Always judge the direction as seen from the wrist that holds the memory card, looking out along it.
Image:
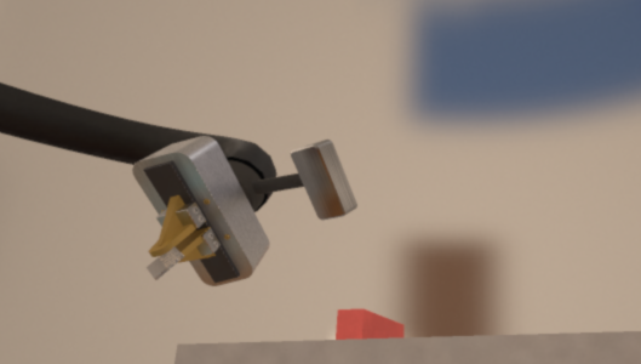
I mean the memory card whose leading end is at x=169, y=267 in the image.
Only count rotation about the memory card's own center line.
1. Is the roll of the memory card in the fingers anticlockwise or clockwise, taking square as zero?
Clockwise
